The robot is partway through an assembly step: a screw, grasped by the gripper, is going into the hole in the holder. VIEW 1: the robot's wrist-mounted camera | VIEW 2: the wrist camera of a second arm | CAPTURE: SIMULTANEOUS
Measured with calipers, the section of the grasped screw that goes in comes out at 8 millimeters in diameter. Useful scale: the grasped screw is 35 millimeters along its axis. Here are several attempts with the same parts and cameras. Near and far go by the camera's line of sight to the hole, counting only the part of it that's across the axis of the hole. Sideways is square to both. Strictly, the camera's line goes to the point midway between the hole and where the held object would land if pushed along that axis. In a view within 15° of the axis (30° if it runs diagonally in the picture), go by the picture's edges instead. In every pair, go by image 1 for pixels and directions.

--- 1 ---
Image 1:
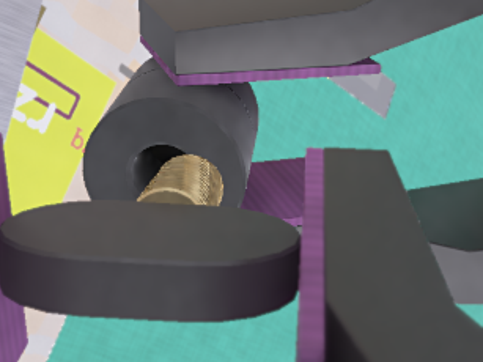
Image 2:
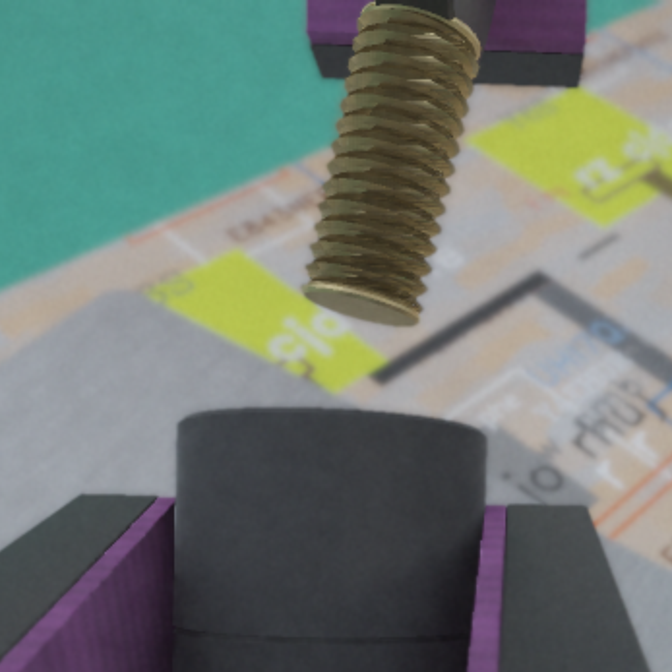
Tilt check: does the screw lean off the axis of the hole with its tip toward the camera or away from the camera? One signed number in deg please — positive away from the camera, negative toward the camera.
11.5
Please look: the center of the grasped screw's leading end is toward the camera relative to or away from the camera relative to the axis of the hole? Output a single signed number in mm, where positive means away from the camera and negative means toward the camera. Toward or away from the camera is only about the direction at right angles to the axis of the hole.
-4
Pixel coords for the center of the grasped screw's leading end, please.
[190, 186]

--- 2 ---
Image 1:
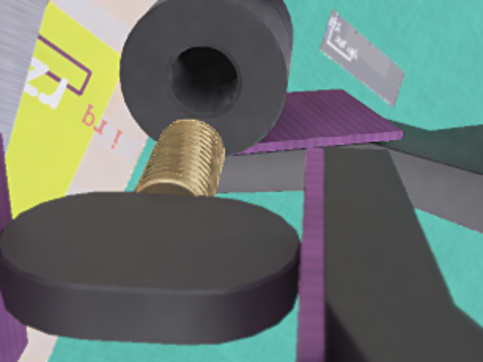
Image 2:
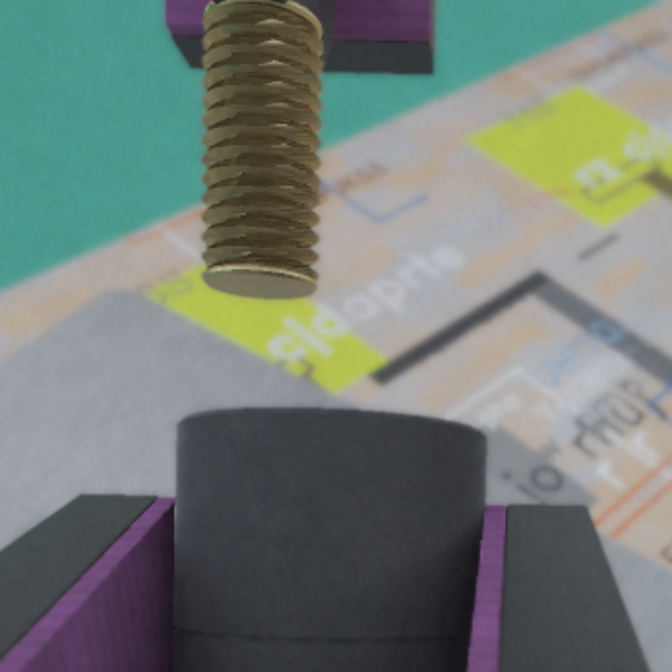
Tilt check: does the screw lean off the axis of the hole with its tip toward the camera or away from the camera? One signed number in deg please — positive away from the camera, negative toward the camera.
0.5
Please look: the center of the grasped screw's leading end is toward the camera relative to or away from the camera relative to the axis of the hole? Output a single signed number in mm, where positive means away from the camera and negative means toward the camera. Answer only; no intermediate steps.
5
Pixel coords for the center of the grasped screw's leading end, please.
[191, 150]

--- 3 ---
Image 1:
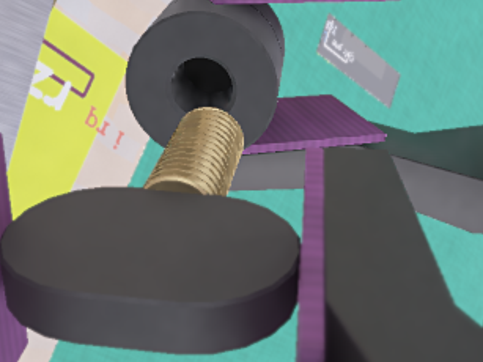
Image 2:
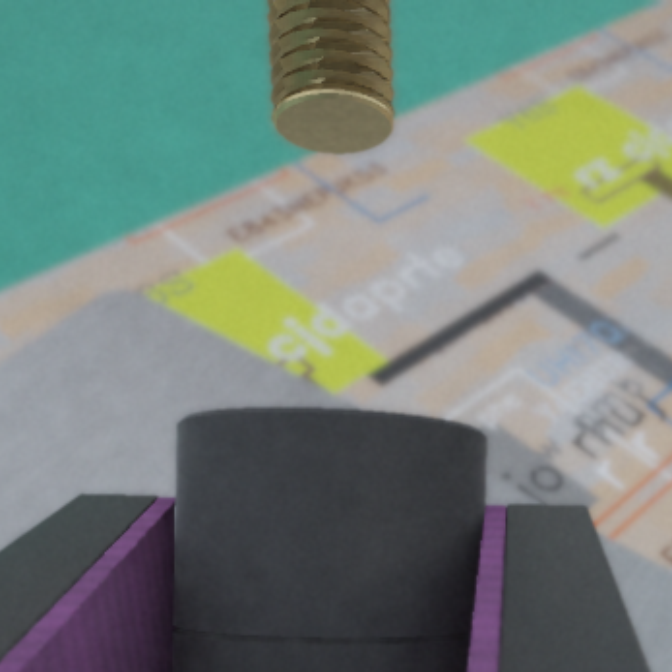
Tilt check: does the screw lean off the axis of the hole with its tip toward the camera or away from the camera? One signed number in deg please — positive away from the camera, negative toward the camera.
-5.0
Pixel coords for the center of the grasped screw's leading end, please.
[210, 138]
